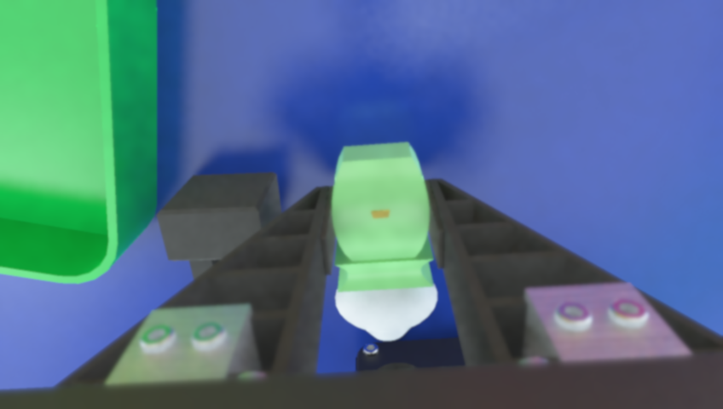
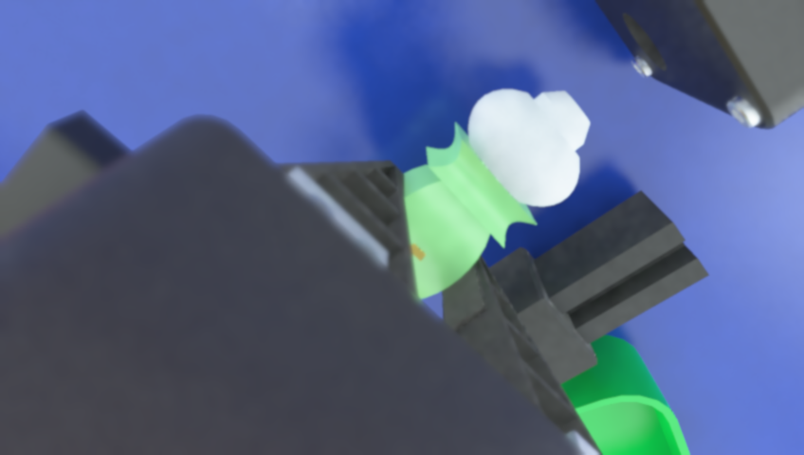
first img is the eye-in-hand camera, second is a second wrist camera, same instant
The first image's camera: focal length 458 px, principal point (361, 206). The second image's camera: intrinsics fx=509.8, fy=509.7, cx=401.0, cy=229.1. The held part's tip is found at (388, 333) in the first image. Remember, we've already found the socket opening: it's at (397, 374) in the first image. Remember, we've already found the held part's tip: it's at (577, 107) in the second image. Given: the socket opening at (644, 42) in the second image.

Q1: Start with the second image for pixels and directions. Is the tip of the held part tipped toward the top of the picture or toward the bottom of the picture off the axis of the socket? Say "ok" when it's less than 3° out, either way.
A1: ok
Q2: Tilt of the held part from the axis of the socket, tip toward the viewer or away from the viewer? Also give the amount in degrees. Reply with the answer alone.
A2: 1° away
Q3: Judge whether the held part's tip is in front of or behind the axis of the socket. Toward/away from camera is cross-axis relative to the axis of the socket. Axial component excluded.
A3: behind
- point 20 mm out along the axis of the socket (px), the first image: (394, 330)
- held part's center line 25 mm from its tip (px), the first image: (384, 271)
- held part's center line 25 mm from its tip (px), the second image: (491, 175)
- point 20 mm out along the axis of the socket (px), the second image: (567, 104)
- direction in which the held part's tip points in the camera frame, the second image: [0.74, -0.60, -0.31]
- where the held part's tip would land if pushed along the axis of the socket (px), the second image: (649, 49)
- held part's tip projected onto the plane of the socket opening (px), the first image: (391, 374)
